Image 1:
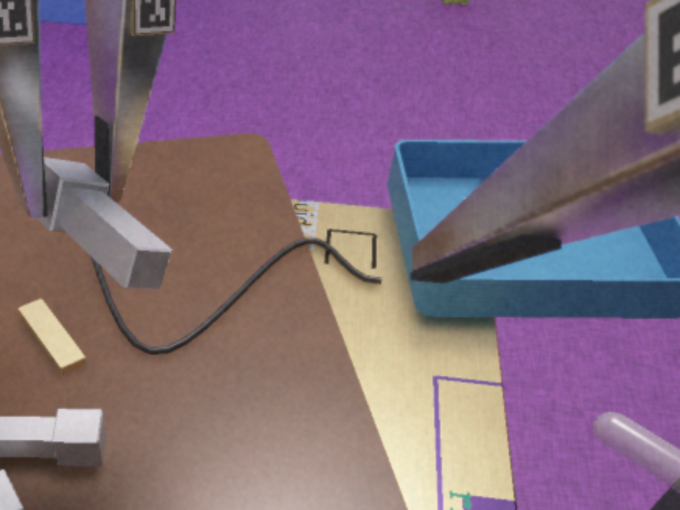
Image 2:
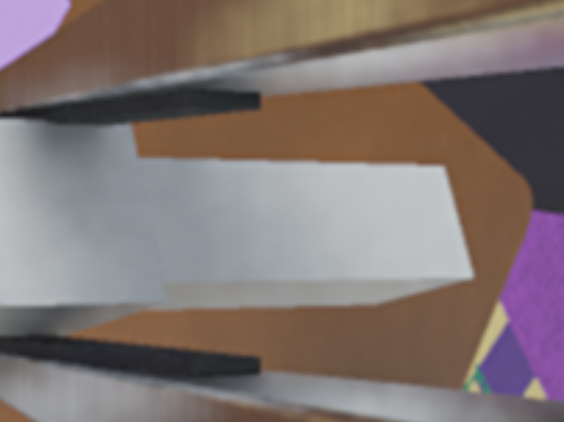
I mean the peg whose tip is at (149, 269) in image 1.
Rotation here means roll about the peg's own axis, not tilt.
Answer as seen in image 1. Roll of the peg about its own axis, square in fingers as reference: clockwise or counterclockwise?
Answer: Clockwise

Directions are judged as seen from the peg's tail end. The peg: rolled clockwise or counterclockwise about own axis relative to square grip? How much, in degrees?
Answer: Counterclockwise, 16°
